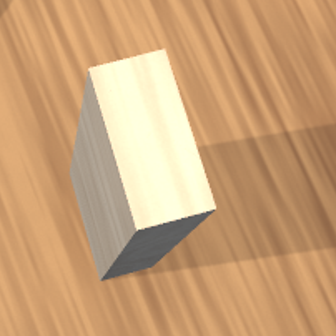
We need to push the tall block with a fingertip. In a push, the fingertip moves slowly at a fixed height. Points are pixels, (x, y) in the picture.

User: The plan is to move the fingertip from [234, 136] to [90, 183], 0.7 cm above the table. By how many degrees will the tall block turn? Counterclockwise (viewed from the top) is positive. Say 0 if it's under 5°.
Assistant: 27
